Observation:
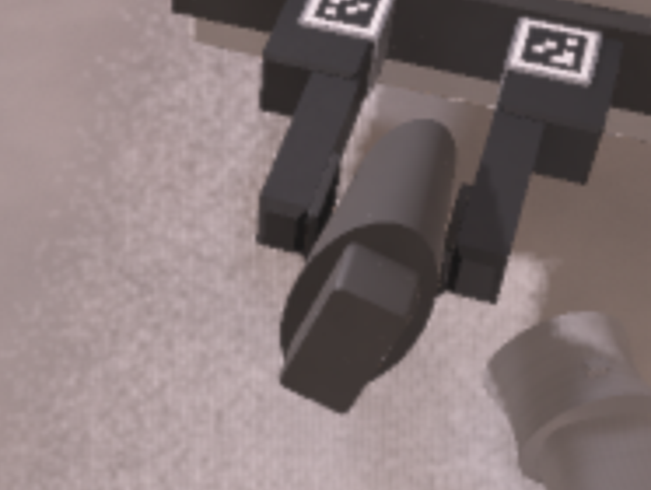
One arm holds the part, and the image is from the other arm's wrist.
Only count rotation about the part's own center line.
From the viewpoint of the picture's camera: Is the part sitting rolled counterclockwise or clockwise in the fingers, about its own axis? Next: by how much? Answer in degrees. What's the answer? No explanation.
clockwise, 15°
